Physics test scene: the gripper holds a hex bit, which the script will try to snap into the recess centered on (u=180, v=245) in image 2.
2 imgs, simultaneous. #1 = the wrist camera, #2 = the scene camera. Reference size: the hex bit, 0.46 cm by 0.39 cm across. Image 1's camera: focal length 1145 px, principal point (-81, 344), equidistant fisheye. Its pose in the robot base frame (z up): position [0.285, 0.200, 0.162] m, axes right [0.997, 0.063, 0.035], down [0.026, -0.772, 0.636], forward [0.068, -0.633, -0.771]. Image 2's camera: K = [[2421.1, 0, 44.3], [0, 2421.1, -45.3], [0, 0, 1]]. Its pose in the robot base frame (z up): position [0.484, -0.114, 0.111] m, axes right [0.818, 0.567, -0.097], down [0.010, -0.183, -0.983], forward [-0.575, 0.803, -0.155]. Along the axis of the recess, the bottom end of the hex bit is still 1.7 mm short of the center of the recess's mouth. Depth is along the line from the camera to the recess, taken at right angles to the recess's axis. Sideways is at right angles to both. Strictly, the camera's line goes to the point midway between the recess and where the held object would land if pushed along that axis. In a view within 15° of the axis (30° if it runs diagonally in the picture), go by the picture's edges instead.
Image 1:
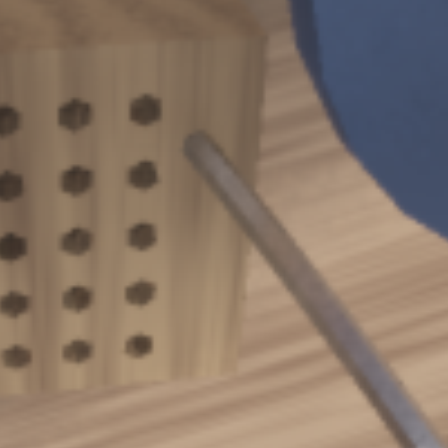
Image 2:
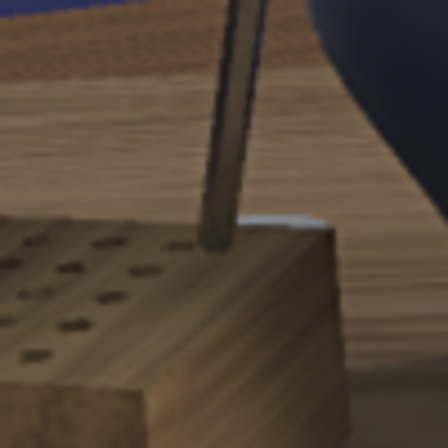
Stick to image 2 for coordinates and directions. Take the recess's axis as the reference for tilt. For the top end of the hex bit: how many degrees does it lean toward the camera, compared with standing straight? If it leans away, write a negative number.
+17°

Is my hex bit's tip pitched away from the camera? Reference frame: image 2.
Yes.

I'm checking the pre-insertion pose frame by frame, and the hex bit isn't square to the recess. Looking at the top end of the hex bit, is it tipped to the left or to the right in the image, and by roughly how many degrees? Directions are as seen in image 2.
To the right, about 11°

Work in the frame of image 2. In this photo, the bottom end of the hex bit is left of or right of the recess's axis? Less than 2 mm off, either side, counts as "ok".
Right

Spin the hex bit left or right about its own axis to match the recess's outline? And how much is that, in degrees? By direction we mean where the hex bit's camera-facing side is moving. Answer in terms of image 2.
Hard to tell from this view: probably between 7° left and 29° right. I'd look again from closer, or from another side.

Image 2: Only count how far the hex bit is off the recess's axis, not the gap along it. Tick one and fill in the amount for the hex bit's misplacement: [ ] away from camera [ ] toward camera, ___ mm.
Toward camera, 7 mm

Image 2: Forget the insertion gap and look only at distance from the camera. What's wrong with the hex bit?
Too close to the camera.
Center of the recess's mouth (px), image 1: (145, 110)
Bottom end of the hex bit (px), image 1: (194, 141)
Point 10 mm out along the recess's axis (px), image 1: (161, 146)
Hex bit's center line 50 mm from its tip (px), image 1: (401, 414)
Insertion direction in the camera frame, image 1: [-0.04, -0.64, 0.77]
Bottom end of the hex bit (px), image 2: (214, 245)
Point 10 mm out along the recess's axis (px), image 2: (172, 167)
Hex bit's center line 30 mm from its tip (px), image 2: (244, 26)
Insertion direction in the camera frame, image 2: [0.10, 0.98, 0.16]
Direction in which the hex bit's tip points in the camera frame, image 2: [-0.09, 0.90, 0.44]
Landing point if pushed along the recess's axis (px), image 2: (215, 258)
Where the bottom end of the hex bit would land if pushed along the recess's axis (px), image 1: (191, 135)

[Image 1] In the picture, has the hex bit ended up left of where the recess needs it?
No

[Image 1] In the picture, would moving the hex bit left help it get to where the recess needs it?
Yes

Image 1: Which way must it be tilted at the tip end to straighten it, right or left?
right

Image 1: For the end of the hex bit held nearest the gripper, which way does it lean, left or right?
right
